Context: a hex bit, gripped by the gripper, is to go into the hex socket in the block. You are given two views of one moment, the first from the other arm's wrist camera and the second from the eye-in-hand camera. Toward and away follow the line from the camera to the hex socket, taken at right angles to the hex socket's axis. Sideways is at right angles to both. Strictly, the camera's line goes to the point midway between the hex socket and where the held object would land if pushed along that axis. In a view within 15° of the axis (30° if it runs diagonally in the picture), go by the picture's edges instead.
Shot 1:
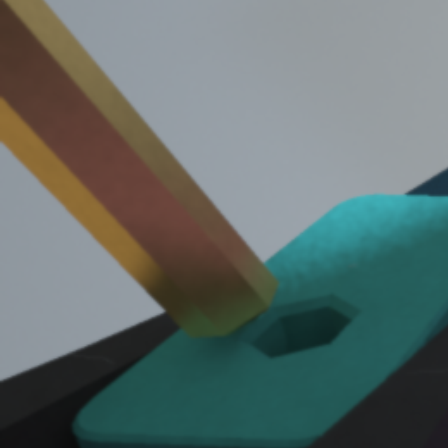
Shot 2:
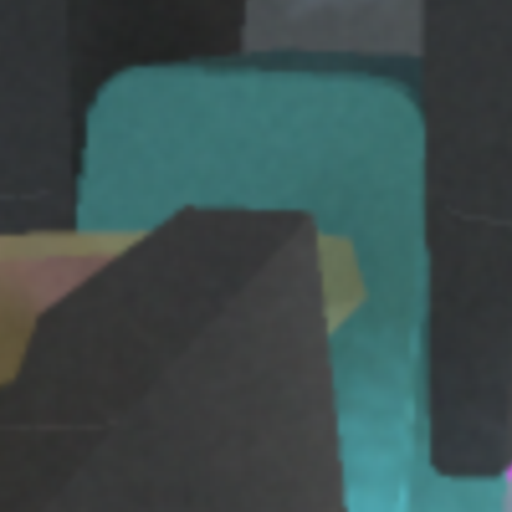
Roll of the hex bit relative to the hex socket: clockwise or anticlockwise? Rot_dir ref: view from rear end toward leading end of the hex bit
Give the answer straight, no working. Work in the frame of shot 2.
Anticlockwise
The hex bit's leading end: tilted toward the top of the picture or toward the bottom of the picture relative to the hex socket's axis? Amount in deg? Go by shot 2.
Down, 2°
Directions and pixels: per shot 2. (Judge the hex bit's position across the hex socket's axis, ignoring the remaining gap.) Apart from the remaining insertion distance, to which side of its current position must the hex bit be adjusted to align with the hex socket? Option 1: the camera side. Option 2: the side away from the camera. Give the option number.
2
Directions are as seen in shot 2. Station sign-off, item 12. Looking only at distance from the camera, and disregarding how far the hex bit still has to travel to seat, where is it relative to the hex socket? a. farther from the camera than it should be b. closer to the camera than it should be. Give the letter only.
b
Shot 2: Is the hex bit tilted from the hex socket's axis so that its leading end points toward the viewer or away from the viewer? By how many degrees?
Away, 17°
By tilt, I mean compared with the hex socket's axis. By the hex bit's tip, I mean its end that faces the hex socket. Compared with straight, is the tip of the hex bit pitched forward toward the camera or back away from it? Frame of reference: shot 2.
The tip is pitched back away from the camera.
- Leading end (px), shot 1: (239, 312)
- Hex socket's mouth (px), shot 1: (300, 324)
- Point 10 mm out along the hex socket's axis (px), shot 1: (269, 222)
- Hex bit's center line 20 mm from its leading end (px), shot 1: (53, 105)
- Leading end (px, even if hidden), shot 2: (305, 286)
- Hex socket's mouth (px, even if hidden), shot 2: (252, 297)
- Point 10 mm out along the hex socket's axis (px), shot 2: (161, 329)
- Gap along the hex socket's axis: 1.9 mm
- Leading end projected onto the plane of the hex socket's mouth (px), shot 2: (320, 280)
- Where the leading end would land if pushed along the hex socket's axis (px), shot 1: (246, 331)
